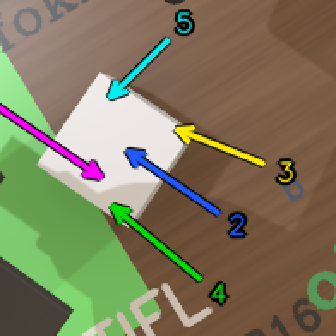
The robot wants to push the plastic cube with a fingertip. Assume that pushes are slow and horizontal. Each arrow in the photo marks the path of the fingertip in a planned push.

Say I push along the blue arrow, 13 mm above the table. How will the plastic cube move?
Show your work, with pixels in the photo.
The push goes from [217, 212] to [128, 151].
In the photo, it goes mostly left.
The center of mass is at [120, 148].
The push's line passes through the center of mass.
Pushing left, through the center of mass, slides it with almost no turn.
Answer: It slides along with almost no turn.
